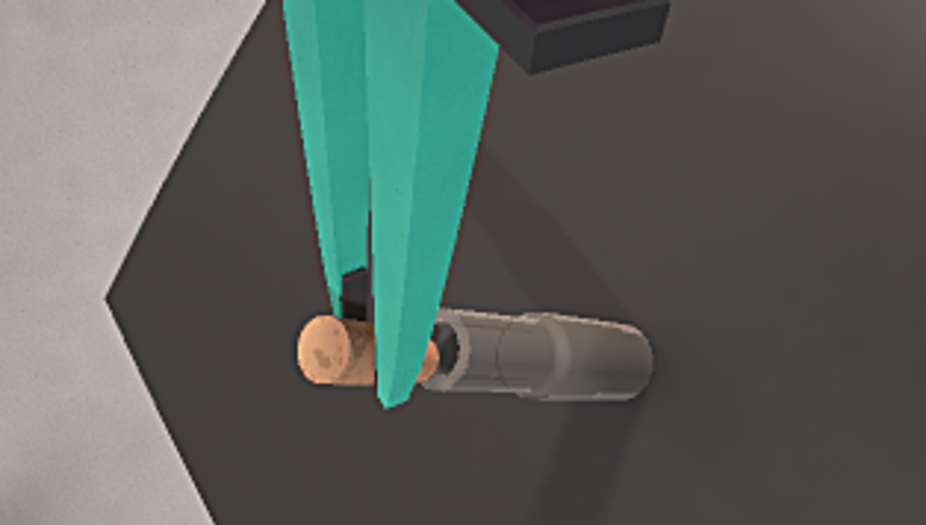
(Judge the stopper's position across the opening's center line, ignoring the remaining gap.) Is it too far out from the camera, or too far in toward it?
Too far out from the camera, 2.6 mm.
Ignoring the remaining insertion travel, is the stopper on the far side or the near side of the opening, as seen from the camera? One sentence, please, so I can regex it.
It is on the far side.
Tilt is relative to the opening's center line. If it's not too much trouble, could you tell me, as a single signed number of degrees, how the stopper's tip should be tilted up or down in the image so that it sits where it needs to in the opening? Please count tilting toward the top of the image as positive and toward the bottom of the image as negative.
+2°
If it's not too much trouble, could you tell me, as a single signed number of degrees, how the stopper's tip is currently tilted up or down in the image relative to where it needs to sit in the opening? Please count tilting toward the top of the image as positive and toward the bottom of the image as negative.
-2°
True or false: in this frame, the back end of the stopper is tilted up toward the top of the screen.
True
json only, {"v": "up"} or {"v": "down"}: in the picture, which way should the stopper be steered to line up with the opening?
{"v": "up"}
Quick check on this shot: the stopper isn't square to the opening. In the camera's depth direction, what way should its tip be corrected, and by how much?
Toward the camera, 6°
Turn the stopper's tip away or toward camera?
toward
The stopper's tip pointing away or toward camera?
away
